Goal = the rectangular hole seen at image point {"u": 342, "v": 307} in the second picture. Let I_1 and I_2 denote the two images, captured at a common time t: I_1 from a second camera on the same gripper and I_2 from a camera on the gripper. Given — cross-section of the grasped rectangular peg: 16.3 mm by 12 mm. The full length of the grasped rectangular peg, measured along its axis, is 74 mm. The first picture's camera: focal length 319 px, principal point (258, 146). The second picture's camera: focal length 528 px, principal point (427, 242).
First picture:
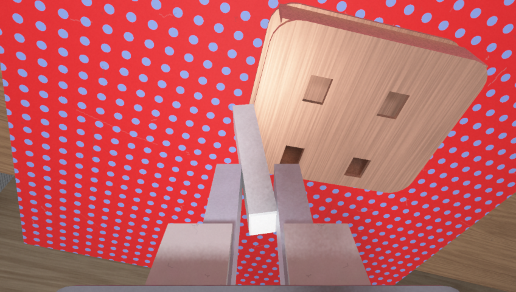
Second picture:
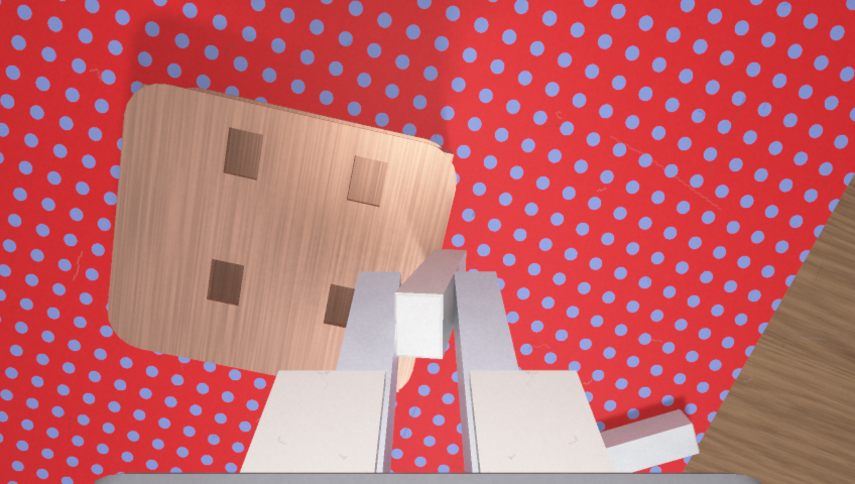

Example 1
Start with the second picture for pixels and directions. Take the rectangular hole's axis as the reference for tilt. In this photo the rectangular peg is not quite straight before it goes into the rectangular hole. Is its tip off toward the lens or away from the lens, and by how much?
Away from the lens, 4°

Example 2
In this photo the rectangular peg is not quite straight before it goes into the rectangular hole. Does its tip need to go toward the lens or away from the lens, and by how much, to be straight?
Toward the lens, 4°

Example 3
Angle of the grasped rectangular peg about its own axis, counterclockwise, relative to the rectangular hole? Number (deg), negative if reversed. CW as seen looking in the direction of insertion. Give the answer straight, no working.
13

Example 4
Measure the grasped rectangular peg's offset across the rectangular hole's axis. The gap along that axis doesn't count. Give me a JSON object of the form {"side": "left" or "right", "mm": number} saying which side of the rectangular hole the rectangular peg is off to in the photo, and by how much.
{"side": "right", "mm": 38.6}

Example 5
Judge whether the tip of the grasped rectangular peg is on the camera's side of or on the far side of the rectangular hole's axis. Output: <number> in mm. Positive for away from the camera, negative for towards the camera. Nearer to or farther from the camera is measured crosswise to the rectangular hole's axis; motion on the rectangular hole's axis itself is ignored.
-22.8

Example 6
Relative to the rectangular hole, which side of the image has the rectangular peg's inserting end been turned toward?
Right

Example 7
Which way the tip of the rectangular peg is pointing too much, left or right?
It points too much to the right.

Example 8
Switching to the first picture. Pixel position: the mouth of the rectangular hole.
(317, 90)

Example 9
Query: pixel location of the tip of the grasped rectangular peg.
(243, 115)

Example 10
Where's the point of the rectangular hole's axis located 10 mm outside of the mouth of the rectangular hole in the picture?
(319, 99)

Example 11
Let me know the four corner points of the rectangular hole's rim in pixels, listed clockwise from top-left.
(311, 74), (333, 79), (322, 105), (302, 100)

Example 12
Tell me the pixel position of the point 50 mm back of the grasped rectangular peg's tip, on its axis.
(255, 180)

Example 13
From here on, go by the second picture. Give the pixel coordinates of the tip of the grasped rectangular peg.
(450, 270)

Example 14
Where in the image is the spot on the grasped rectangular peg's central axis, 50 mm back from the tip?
(431, 302)

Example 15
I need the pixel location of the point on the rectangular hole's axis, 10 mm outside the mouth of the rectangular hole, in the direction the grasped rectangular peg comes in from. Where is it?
(338, 316)

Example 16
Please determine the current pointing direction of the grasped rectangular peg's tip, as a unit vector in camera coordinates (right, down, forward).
[0.15, -0.13, 0.98]

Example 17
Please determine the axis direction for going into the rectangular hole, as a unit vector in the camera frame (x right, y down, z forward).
[0.00, -0.24, 0.97]

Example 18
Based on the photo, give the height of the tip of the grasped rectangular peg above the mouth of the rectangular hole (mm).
1.7 mm

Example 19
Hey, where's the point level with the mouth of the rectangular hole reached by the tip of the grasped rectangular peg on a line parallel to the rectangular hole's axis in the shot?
(450, 269)

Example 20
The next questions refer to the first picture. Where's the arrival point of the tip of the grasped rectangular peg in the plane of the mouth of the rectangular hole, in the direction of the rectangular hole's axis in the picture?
(243, 113)

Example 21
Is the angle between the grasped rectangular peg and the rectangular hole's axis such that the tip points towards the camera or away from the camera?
Towards
